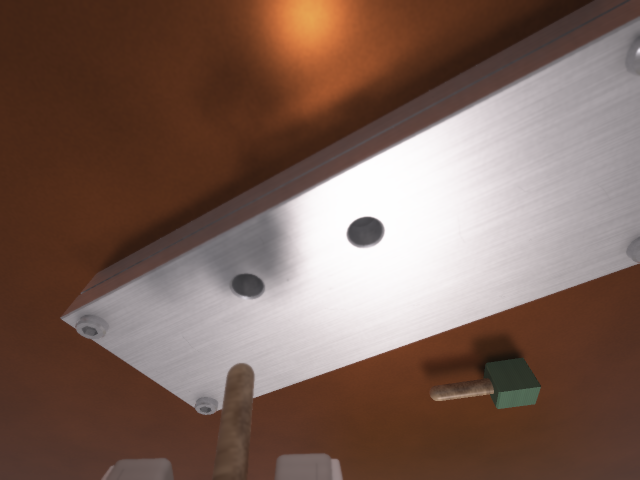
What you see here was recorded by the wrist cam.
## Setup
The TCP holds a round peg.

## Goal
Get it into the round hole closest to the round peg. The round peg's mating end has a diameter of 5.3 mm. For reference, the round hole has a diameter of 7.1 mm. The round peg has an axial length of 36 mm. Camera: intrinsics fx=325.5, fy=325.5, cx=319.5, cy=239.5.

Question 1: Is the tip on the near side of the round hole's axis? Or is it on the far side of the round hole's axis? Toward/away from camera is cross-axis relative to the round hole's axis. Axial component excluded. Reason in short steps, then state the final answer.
Tip at (241, 365), round hole at (247, 286)
Gap along the axis ≈ 15.1 mm
Pushed straight in, it lands at (252, 309)
Its miss has a component of 21.2 px to the far side
Scale that way ≈ 3.09 px/mm
Offset = 21.2 / 3.09 = 6.9 mm
Final answer: Far side
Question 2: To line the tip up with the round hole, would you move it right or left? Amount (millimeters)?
Left, 2.2 mm
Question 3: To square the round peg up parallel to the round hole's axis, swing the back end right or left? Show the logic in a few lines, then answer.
Tip at (241, 365)
10 mm back along its center line: (236, 416)
If it were straight, that would be at (232, 415)
The difference has a component of 4.3 px right
At about 5.8 px/mm, that's 4.3 / 5.8 = 0.7 mm
Its back end leans asin(0.7 / 10) = 4° that way, so its tip points left
Final answer: Left
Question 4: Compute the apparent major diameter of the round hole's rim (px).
32 px
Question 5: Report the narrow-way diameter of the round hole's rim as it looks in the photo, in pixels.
23 px
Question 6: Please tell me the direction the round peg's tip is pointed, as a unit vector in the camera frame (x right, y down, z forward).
[-0.10, -0.59, 0.80]
